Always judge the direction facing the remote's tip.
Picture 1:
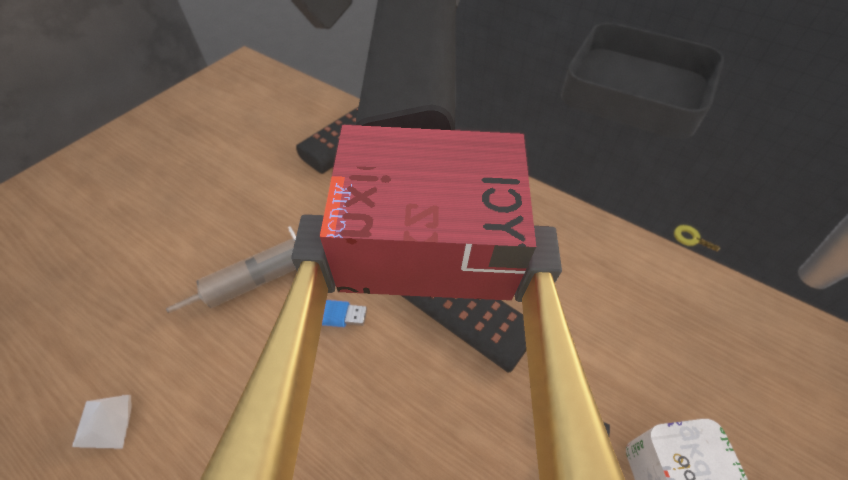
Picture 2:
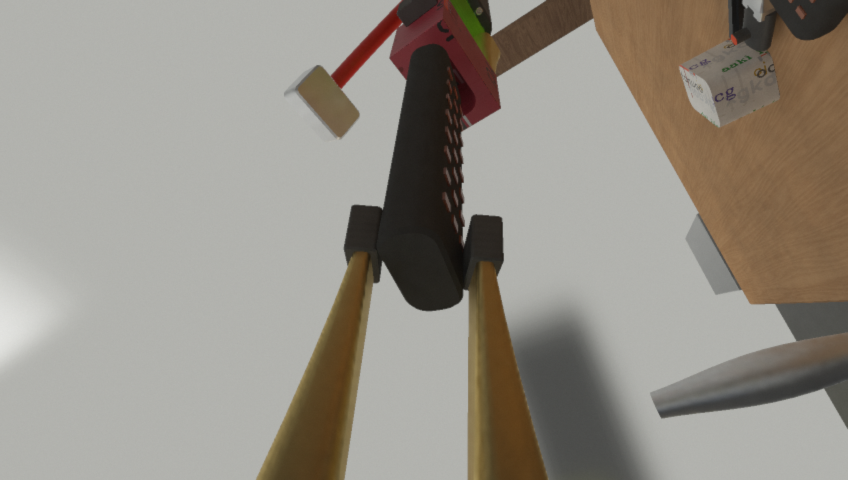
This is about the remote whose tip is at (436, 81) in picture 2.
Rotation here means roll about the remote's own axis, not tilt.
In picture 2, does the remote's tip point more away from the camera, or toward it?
Away

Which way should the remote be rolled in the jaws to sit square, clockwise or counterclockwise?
Counterclockwise
